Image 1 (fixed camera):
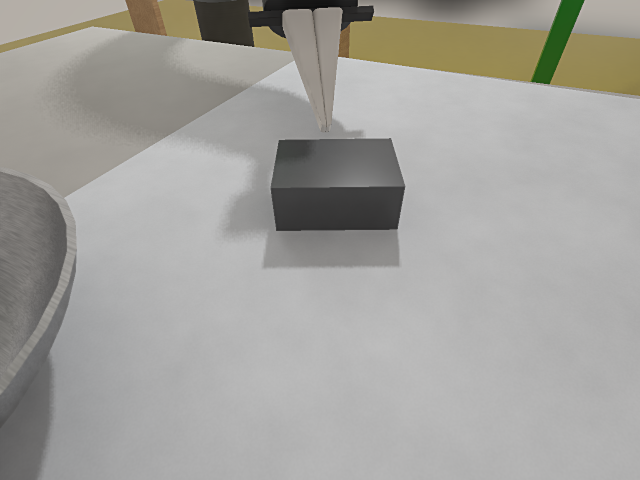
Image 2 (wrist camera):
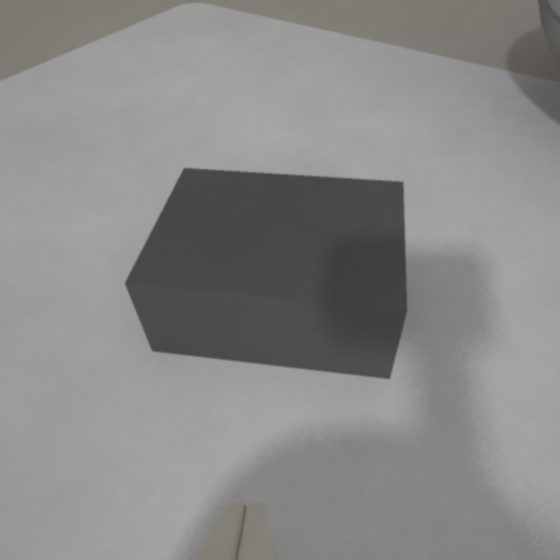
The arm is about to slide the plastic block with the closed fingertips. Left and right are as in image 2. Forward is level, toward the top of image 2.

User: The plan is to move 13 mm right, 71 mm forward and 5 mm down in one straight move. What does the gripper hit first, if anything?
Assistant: The plastic block

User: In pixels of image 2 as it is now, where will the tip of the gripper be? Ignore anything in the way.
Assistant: [303, 273]
